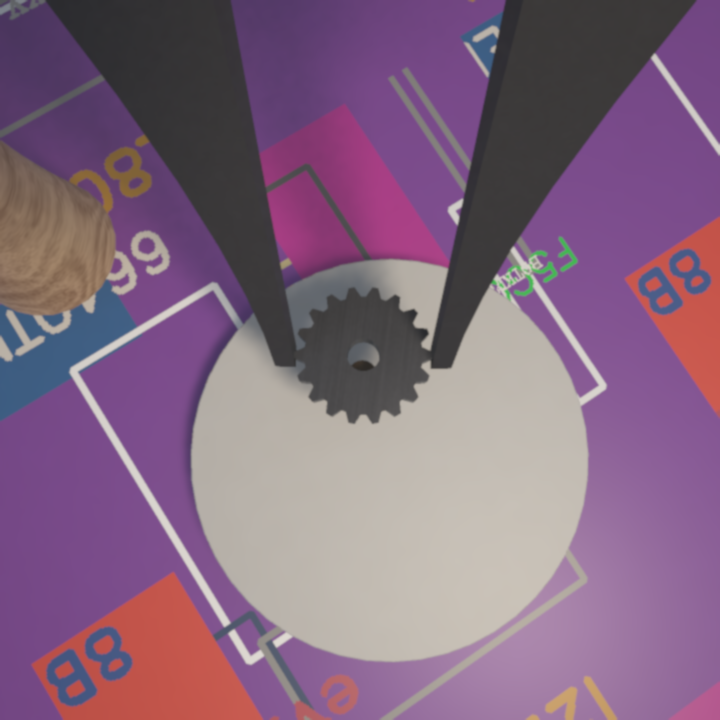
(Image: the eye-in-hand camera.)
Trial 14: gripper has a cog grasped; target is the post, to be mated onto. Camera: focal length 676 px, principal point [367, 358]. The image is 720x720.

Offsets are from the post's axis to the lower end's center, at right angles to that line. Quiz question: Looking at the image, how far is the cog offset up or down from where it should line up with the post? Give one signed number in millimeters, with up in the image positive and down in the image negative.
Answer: +4 mm
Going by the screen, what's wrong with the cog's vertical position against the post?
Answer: It's high
